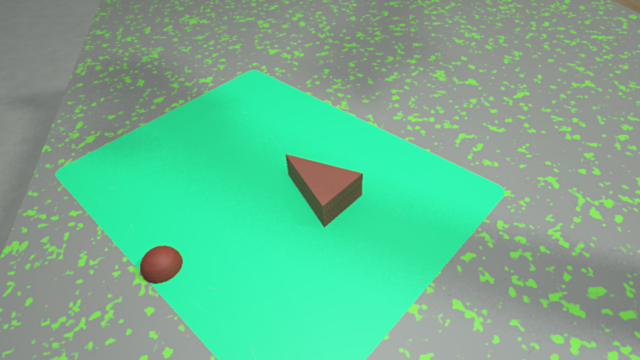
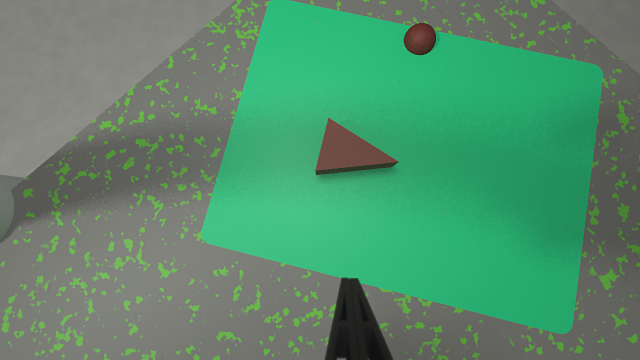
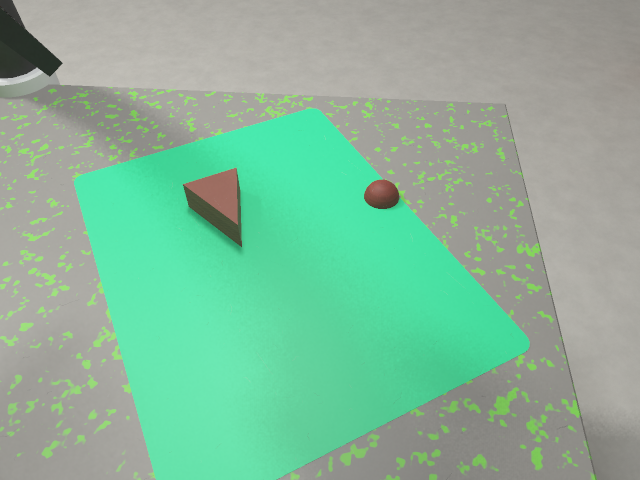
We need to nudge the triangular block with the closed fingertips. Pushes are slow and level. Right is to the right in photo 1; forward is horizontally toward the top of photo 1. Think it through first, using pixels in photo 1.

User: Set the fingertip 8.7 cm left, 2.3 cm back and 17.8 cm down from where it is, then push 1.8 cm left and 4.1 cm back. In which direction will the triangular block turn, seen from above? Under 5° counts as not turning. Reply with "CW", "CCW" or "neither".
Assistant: Center of mass: (323, 187)
Path: (296, 158) to (277, 185)
Looking along the push, its line passes 4.7 cm right of the center of mass.
Pushing on the right turns it counterclockwise.
Answer: CCW
